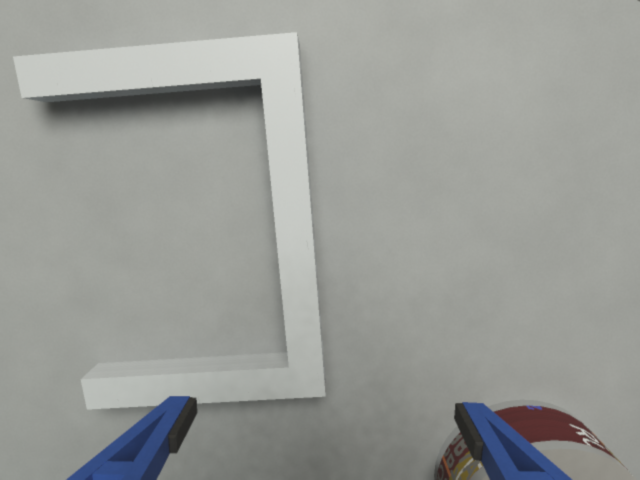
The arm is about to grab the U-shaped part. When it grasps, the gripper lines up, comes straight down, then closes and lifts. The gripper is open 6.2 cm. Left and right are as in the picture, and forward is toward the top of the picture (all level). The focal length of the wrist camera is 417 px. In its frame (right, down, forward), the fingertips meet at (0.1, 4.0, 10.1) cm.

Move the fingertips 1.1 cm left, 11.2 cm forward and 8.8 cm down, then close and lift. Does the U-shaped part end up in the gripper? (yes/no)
no

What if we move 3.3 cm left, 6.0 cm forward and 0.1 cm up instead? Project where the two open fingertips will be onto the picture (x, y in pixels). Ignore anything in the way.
(24, 150) and (315, 153)

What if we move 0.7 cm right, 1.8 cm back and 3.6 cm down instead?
(255, 389) and (440, 393)

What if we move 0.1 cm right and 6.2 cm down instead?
(248, 310) and (408, 313)
